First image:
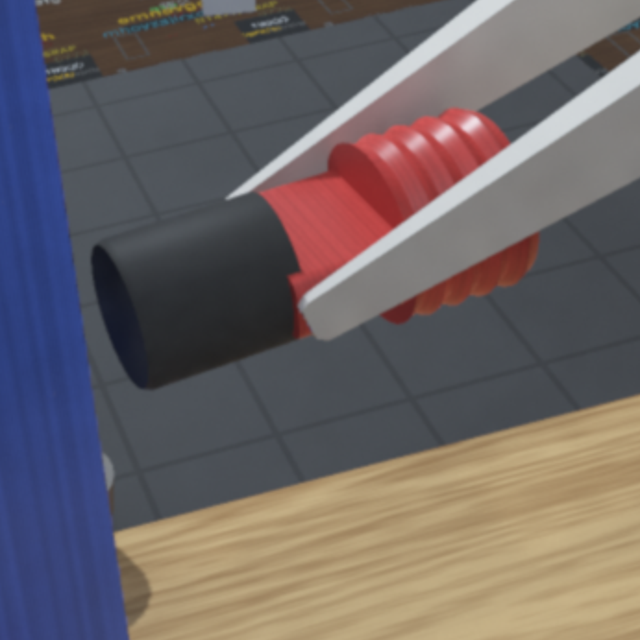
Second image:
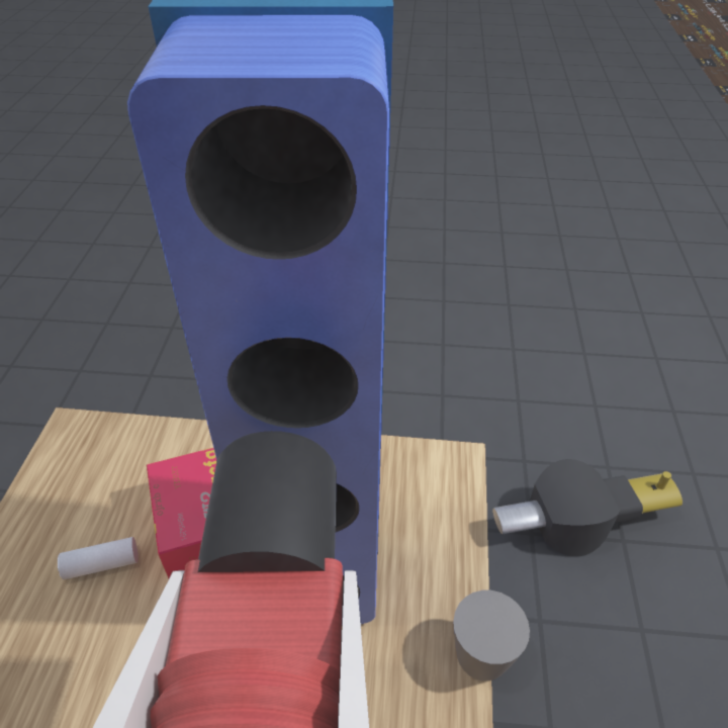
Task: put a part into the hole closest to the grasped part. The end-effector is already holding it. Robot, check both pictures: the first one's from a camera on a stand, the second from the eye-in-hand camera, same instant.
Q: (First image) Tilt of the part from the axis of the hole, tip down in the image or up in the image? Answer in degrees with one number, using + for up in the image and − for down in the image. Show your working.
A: Tip at [118, 316]
50 mm back along its center line: [353, 238]
If it were straight, that would be at [354, 242]
The difference has a component of 3.4 px up in the image
At about 5.09 px/mm, that's 3.4 / 5.09 = 0.7 mm
Its rear end leans asin(0.7 / 50) = 1° that way, so its tip points down in the image
Answer: -1
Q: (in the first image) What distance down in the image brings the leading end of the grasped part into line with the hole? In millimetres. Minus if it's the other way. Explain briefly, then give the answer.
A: Tip at [118, 316], hole at [39, 247]
Gap along the axis ≈ 12.1 mm
Pushed straight in, it lands at [59, 335]
Its miss has a component of 90.1 px down in the image
Scale that way ≈ 5.36 px/mm
Offset = 90.1 / 5.36 = 16.8 mm
Answer: -16.8
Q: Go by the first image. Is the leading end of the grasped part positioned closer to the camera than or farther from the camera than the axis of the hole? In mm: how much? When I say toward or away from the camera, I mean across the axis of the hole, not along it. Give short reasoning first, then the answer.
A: The first image: tip at [118, 316], hole at [39, 247]
The second image: tip at [276, 467], hole at [293, 385]
Let g be the gap along the axis, d the offset away from the first image's camera, and s the offset downward in the first image
s ≈ 16.8 mm
In the first image it looks 10.7 mm out along the axis: 0.98 g - 0.19 d + 0.01 s = 10.7
In the second image it looks -2.1 mm across the axis (right is positive): 0.88 d - 0.47 s = -2.1
Solving: g = 12.0 mm, d = 6.6 mm
Answer: 6.6 mm farther
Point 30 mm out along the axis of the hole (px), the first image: [187, 202]
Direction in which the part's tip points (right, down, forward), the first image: [-0.93, 0.28, -0.26]
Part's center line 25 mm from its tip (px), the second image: [267, 556]
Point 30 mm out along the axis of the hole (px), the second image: [283, 486]
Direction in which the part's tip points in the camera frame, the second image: [-0.01, -0.69, 0.72]
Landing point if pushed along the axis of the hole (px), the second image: [280, 431]
